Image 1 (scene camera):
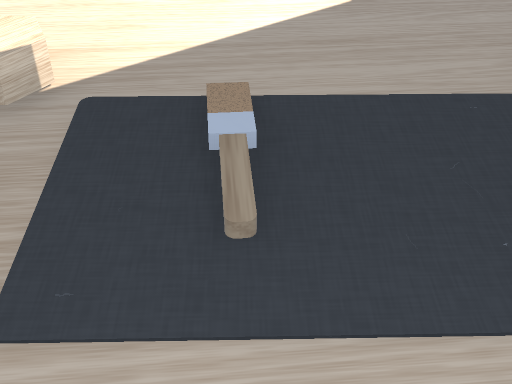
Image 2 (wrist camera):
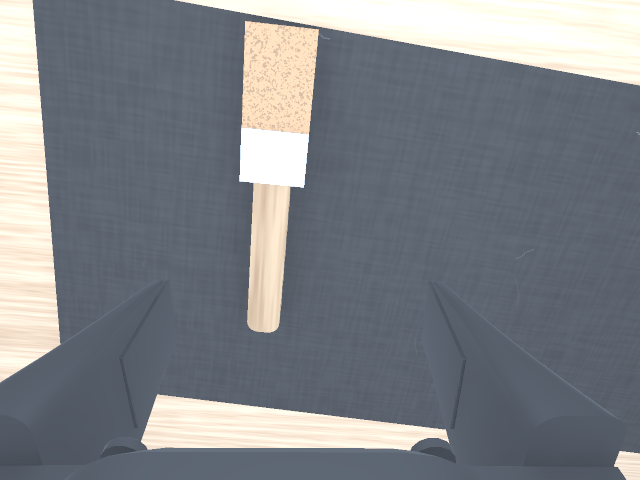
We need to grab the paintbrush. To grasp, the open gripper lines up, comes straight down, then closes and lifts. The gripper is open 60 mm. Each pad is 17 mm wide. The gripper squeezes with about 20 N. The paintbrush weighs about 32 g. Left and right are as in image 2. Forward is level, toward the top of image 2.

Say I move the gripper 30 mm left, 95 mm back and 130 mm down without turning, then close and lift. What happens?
It's held firmly, and lifts cleanly.
